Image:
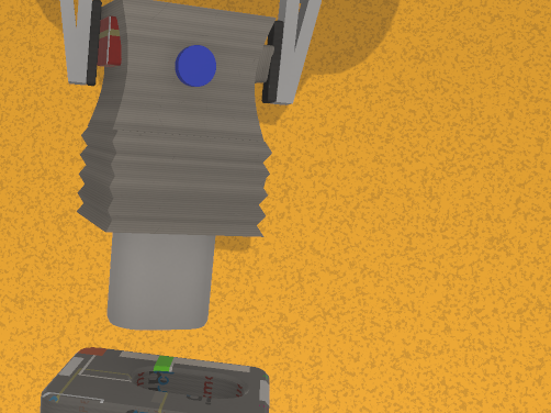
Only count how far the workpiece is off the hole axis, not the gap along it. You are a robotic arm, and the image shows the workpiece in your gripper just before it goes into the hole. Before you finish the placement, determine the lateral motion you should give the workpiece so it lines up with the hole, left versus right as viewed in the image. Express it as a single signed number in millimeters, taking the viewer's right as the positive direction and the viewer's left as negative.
+9 mm
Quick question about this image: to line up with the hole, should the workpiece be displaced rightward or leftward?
It should be displaced rightward.
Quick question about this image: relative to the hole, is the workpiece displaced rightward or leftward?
It's displaced leftward.
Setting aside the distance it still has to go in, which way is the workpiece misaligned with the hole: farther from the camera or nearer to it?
Farther
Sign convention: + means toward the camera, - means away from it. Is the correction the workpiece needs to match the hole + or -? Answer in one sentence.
The correction is +.
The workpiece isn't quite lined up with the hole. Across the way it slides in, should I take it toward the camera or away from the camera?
toward
